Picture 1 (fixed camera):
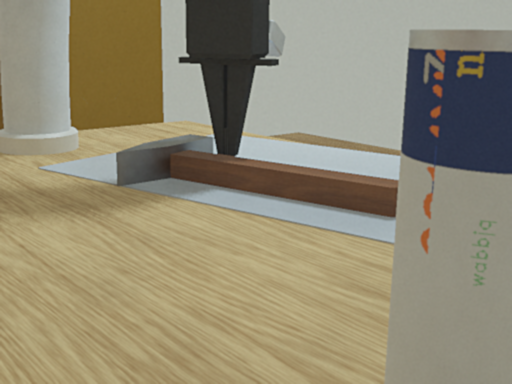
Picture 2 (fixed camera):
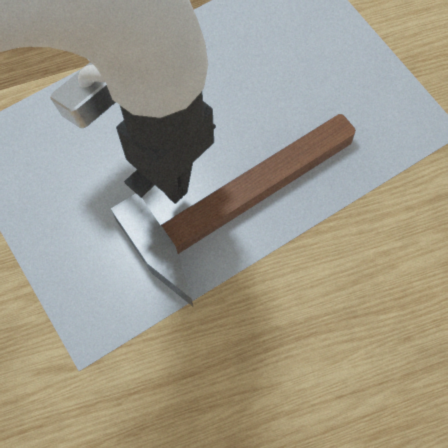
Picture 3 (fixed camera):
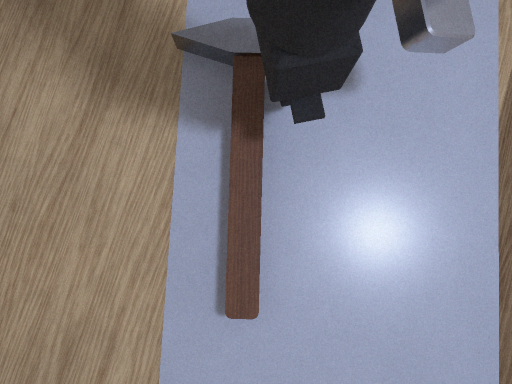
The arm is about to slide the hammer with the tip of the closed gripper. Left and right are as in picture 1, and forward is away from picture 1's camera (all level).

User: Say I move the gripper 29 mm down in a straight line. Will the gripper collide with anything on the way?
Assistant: Yes.
